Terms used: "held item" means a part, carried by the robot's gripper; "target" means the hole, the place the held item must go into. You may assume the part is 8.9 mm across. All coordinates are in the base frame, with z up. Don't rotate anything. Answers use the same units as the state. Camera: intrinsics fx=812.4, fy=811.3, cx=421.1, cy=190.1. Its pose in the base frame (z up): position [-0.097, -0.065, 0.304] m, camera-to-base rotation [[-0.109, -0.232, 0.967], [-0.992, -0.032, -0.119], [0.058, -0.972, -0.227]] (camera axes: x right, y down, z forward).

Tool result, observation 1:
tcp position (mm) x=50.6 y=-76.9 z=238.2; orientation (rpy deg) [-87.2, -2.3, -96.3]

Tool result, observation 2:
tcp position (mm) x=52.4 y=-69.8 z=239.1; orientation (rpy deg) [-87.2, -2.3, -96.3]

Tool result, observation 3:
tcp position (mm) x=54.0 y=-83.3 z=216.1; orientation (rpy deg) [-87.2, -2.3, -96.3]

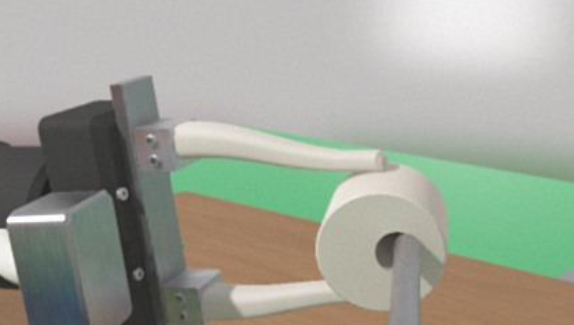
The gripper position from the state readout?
x=54.0 y=-83.3 z=216.1

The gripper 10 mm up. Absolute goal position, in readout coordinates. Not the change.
x=54.0 y=-83.3 z=226.1
